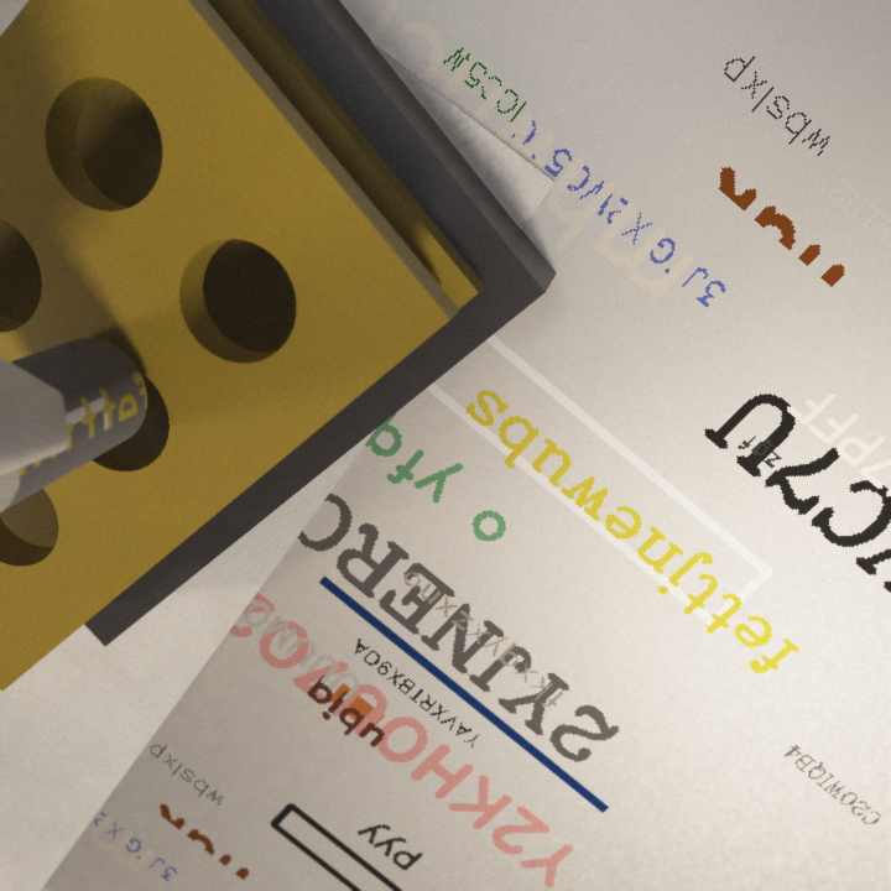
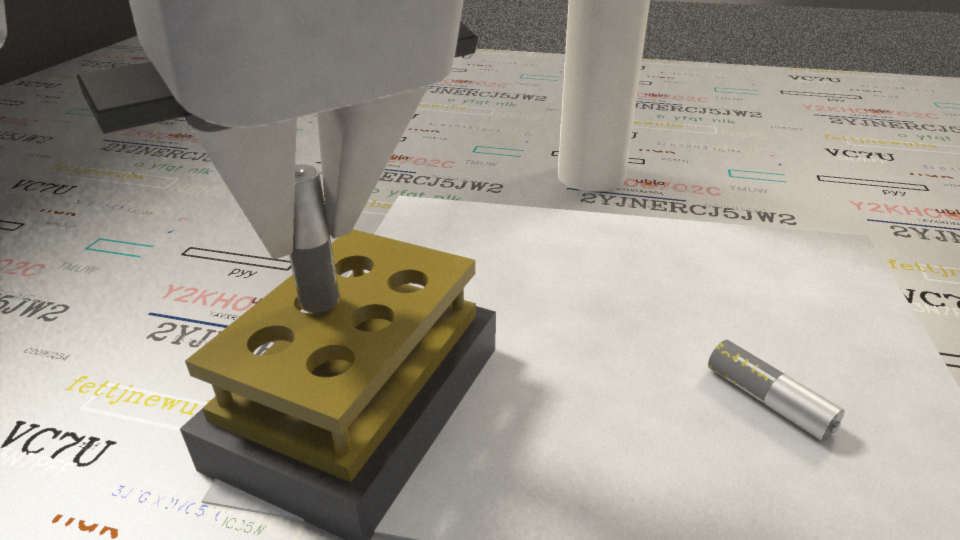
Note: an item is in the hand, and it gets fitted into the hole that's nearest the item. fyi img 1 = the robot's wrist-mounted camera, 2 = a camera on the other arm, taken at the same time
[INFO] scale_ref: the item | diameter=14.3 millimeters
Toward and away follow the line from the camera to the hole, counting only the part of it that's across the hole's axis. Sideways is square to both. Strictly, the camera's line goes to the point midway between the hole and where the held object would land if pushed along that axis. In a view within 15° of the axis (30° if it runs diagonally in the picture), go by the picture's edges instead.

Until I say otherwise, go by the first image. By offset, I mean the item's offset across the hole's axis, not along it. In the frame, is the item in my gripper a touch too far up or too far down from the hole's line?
up
